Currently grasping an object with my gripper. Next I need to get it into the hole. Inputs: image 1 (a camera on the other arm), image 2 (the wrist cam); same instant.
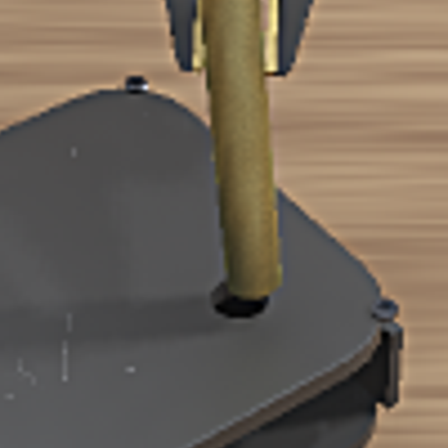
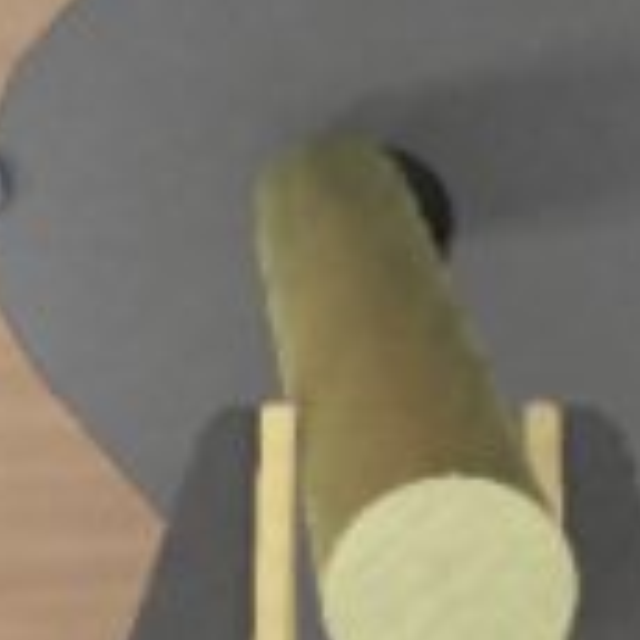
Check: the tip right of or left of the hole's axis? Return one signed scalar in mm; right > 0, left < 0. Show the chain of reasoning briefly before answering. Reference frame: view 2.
Tip at (332, 211), hole at (374, 227)
Gap along the axis ≈ 6.7 mm
Pushed straight in, it lands at (332, 199)
Its miss has a component of 42.1 px left
Scale that way ≈ 13.8 px/mm
Offset = 42.1 / 13.8 = 3.1 mm
Answer: -3.1
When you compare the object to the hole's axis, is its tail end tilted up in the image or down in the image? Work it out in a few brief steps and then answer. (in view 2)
Tip at (332, 211)
50 mm back along its center line: (410, 465)
If it were straight, that would be at (341, 341)
The difference has a component of 126.1 px down in the image
At about 20.12 px/mm, that's 126.1 / 20.12 = 6.3 mm
Its tail end leans asin(6.3 / 50) = 7° that way, so its tip points up in the image
Answer: down
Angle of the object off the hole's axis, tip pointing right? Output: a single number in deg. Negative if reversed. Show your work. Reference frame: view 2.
Tip at (332, 211)
50 mm back along its center line: (410, 465)
If it were straight, that would be at (341, 341)
The difference has a component of 68.8 px right
At about 20.5 px/mm, that's 68.8 / 20.5 = 3.4 mm
Its tail end leans asin(3.4 / 50) = 4° that way, so its tip points left
Answer: -4
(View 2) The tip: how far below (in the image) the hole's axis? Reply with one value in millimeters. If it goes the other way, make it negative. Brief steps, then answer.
Tip at (332, 211), hole at (374, 227)
Gap along the axis ≈ 6.7 mm
Pushed straight in, it lands at (332, 199)
Its miss has a component of 28.0 px up in the image
Scale that way ≈ 13.86 px/mm
Offset = 28.0 / 13.86 = 2.0 mm
Answer: -2.0
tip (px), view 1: (254, 281)
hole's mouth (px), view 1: (239, 297)
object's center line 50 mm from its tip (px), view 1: (234, 58)
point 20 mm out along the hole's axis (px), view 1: (238, 223)
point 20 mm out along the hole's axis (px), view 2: (382, 268)
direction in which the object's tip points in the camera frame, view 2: [-0.11, -0.40, 0.91]
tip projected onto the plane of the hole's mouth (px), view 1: (254, 305)
